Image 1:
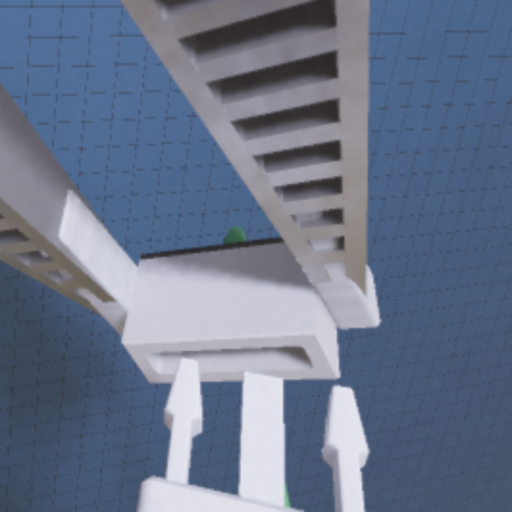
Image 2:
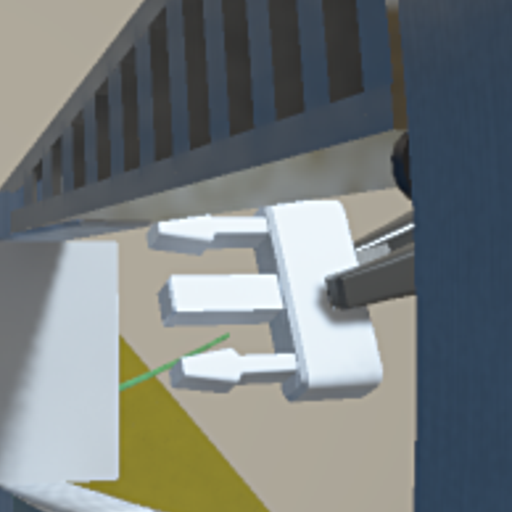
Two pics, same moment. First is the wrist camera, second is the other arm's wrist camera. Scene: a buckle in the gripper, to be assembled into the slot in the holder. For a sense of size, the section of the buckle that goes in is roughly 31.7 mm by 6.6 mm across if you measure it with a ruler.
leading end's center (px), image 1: [262, 383]
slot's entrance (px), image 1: [225, 360]
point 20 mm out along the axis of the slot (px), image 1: [216, 467]
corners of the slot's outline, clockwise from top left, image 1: [143, 353], [302, 345], [315, 369], [157, 373]
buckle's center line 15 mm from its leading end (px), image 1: [260, 474]
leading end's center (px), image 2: [164, 301]
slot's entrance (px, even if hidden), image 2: [107, 359]
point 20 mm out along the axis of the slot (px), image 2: [215, 356]
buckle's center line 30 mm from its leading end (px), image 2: [321, 298]
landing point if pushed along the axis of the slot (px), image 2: [116, 302]
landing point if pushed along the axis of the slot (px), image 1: [263, 339]
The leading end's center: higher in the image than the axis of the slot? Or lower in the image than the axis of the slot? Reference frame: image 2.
higher
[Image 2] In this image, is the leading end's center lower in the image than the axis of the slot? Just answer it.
no
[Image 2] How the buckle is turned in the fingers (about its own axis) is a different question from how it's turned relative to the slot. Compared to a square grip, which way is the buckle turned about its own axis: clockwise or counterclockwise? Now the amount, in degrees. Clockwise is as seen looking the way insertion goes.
clockwise, 26.6°
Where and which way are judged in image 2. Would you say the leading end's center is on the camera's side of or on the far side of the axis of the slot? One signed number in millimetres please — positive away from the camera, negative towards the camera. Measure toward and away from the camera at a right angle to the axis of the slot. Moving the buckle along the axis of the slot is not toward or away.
-5.9
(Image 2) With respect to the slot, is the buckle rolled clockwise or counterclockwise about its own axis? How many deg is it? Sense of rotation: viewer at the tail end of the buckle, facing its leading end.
clockwise, 22.6°
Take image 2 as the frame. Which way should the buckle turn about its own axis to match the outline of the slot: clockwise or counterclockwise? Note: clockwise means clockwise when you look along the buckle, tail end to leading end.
counterclockwise
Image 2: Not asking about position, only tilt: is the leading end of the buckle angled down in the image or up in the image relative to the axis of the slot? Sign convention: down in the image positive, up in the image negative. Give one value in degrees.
0.6
